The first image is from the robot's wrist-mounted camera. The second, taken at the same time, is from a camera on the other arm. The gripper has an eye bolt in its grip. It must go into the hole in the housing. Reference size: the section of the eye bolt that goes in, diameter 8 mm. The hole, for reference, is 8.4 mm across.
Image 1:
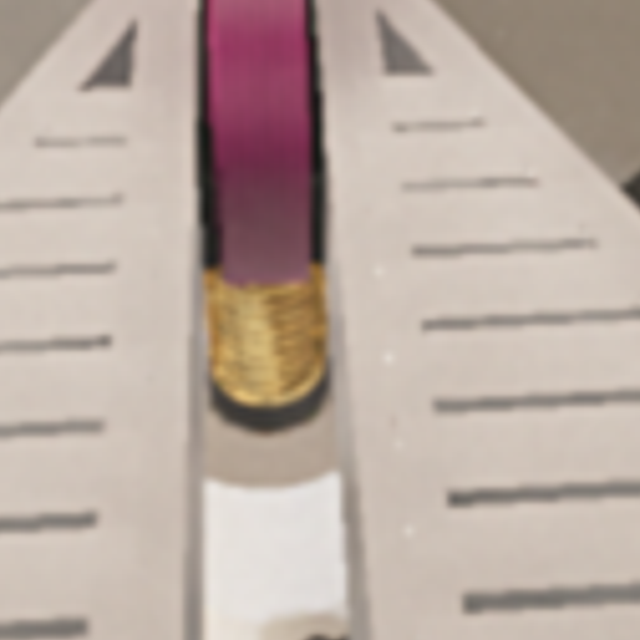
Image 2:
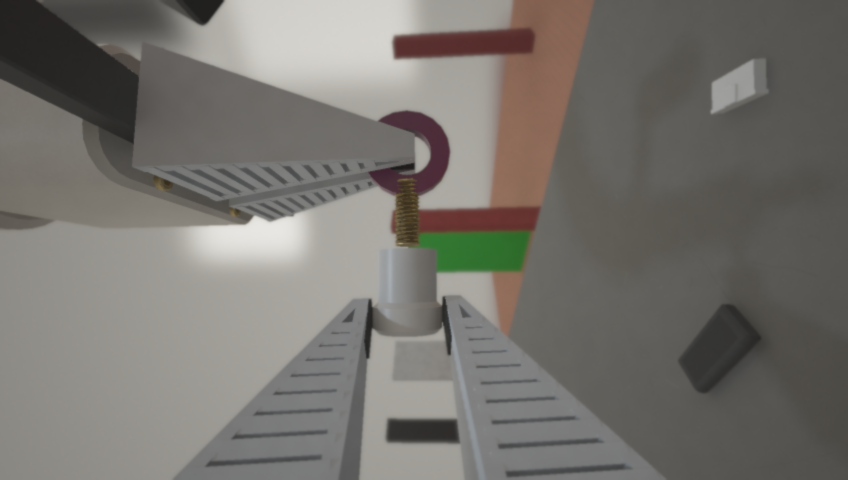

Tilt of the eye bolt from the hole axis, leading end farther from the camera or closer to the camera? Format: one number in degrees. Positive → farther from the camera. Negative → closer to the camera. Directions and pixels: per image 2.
0

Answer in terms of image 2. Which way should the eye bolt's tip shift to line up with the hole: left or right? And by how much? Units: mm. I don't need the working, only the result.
0.0 mm
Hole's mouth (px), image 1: (268, 370)
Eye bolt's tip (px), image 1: (268, 355)
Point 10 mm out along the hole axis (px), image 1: (265, 271)
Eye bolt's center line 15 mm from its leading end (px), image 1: (263, 201)
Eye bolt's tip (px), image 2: (407, 245)
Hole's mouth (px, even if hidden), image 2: (407, 250)
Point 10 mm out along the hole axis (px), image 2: (407, 218)
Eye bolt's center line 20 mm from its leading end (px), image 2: (407, 181)
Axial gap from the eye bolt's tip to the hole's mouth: 1.5 mm
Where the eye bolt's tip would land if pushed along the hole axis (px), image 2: (407, 250)
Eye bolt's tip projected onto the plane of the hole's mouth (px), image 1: (268, 370)

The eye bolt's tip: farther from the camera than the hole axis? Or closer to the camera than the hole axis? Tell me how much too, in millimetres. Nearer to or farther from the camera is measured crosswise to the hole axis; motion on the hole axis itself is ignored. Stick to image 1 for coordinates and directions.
0.0 mm
